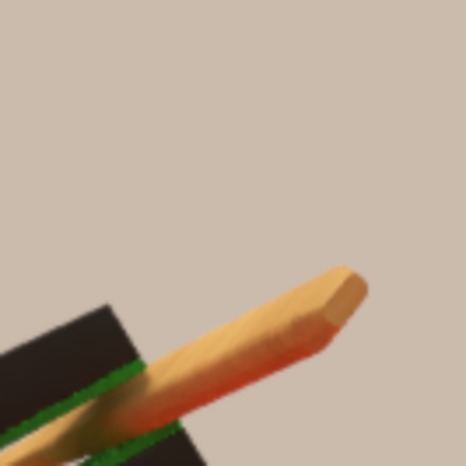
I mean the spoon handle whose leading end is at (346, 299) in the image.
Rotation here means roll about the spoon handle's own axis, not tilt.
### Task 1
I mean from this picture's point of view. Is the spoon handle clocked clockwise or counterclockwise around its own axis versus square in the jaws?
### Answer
counterclockwise

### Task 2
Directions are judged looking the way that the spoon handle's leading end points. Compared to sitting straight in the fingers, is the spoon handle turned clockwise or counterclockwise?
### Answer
clockwise

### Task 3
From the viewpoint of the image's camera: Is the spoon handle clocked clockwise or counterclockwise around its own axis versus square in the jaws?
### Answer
counterclockwise

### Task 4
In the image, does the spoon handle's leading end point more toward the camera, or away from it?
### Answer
toward
